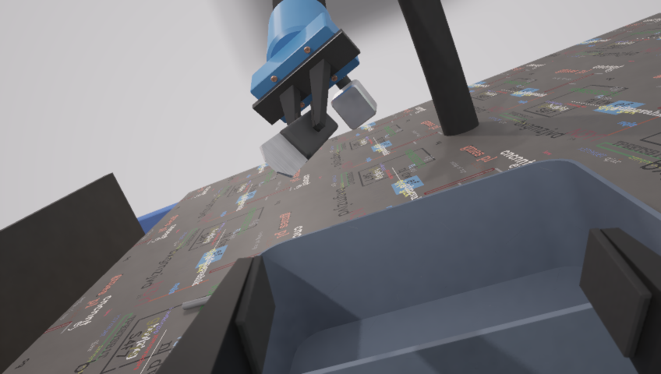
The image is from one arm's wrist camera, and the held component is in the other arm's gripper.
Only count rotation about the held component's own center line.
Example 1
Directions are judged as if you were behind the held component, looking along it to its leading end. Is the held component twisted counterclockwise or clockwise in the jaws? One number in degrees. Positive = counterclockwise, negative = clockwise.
-8.5
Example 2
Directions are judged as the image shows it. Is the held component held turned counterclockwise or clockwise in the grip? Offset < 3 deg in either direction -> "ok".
counterclockwise
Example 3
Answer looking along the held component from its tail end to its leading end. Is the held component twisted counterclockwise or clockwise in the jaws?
clockwise
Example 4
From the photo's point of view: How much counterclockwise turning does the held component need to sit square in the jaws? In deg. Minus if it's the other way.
-8.5
